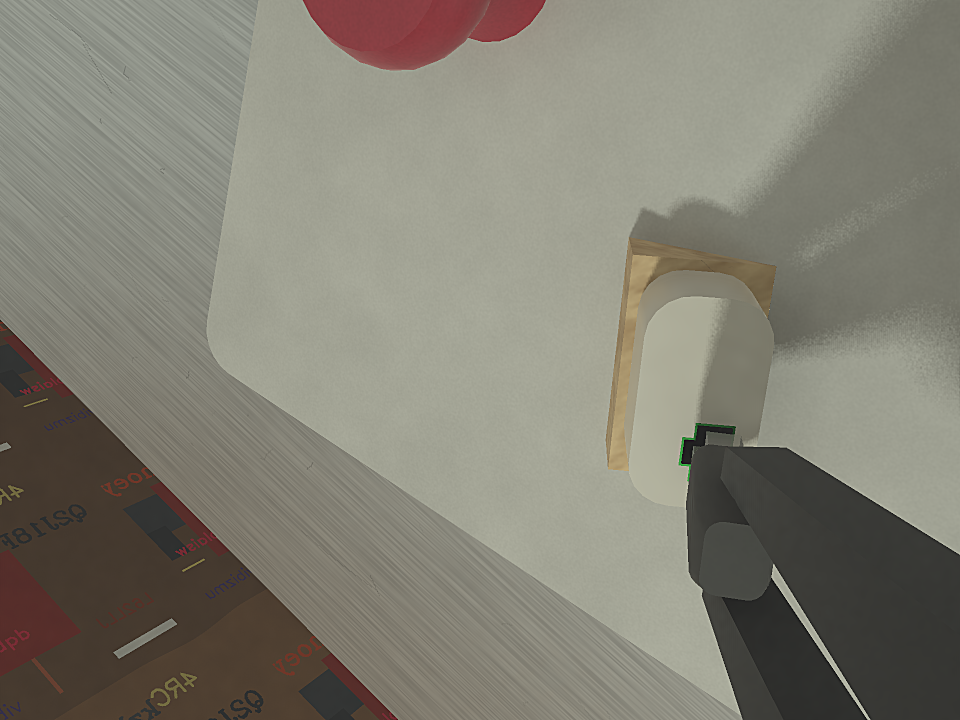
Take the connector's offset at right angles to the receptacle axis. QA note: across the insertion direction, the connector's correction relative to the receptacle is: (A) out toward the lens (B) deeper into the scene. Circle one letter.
A

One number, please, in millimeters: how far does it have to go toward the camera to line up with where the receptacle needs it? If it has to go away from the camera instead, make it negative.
+1 mm

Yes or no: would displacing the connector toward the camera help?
Yes

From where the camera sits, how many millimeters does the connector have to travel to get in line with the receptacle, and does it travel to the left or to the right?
1 mm, to the left

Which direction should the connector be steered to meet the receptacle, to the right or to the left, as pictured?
It should be steered to the left.

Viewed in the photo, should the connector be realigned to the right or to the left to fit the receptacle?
Left

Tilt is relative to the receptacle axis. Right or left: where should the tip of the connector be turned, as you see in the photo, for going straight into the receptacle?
left

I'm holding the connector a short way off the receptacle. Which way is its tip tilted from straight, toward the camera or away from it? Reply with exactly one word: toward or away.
away

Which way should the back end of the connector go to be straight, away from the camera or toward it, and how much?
Away from the camera, 10 degrees.
